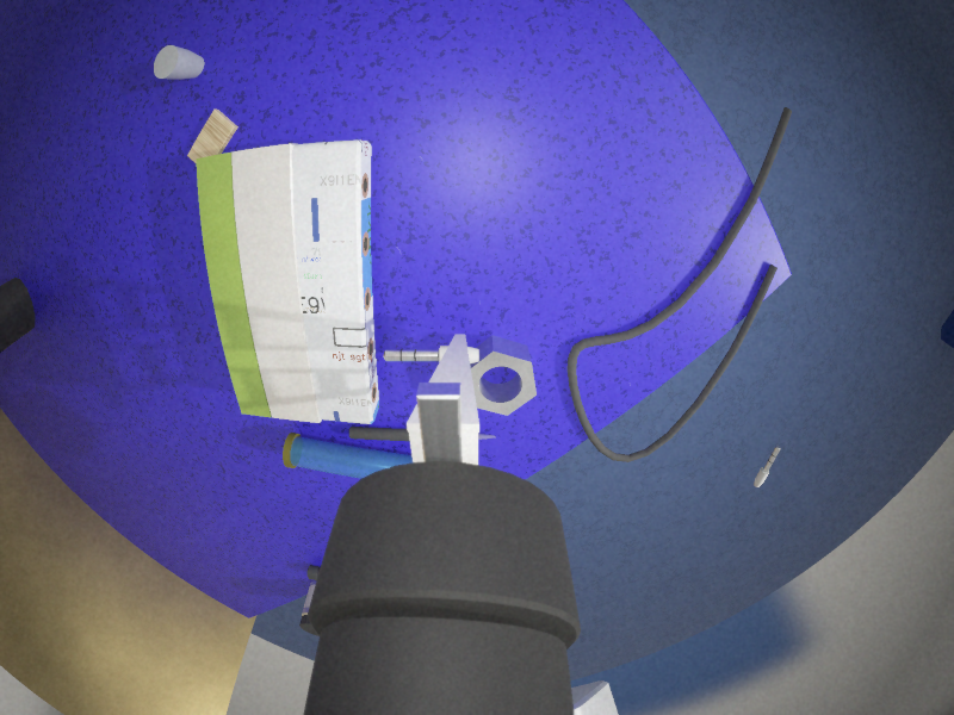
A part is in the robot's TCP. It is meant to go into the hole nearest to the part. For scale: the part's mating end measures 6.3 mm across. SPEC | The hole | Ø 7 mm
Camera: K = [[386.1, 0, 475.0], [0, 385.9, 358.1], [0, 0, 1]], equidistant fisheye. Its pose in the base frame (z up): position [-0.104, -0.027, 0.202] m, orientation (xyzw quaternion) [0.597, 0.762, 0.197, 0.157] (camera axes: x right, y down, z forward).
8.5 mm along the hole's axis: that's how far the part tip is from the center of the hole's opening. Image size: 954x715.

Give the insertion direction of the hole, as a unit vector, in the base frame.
[0.17, -0.98, 0.00]
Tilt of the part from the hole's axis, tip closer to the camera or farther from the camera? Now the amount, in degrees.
2 degrees farther
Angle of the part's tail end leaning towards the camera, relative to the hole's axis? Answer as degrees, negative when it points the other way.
2
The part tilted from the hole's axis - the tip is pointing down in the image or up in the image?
Down
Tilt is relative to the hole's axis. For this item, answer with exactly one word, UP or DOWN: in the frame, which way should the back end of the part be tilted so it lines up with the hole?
DOWN
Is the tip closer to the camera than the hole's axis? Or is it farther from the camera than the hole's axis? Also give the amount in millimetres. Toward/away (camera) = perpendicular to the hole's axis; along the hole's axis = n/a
Hard to tell from this view: somewhere between 11.0 mm closer and 1.0 mm farther. I'd look again from closer, or from another side.
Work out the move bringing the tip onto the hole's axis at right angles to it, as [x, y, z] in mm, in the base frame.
[-1.7, -0.3, -3.3]
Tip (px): [384, 355]
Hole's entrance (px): [370, 348]
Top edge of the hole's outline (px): [370, 342]
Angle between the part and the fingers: 90 degrees
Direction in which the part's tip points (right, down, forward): [-1.00, 0.00, 0.00]
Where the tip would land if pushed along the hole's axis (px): [369, 354]
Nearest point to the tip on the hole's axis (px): [385, 349]
